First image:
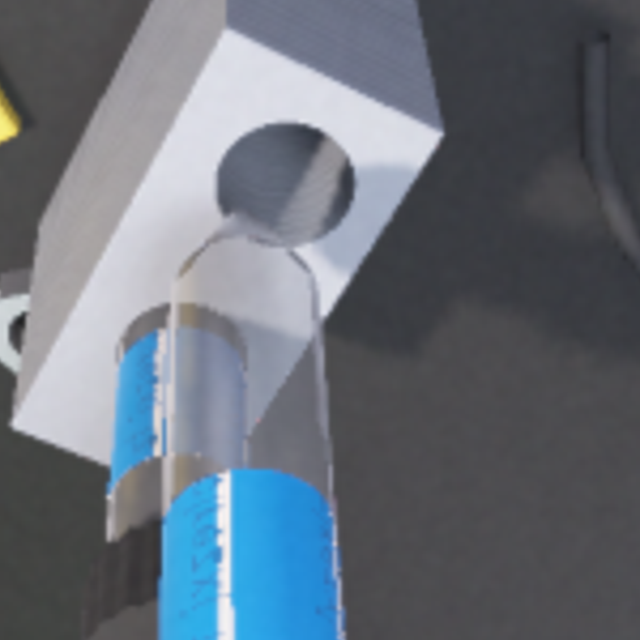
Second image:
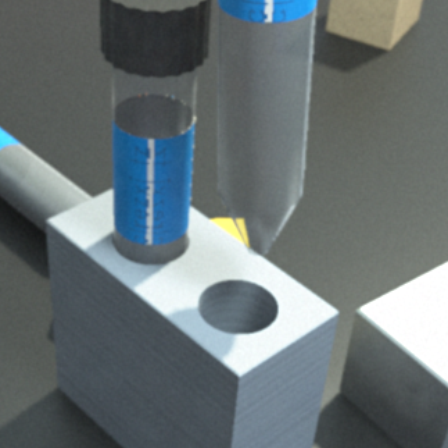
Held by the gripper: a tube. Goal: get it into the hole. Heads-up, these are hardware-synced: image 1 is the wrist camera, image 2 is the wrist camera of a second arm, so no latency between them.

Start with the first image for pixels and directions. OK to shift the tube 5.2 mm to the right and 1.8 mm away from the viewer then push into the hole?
Not yet. Swing the tube's rear end 4 degrees toward the viewer, pivoting on its tip. Then make that move, and push it straight in.
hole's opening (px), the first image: [285, 186]
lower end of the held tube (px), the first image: [243, 224]
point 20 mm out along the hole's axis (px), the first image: [290, 271]
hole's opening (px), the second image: [238, 306]
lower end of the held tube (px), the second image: [257, 249]
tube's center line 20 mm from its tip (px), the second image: [260, 167]
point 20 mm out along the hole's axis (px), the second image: [246, 231]
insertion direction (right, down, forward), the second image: [-0.05, 0.70, 0.72]
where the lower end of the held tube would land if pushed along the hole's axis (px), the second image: [252, 292]
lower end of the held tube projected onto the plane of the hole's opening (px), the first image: [241, 175]
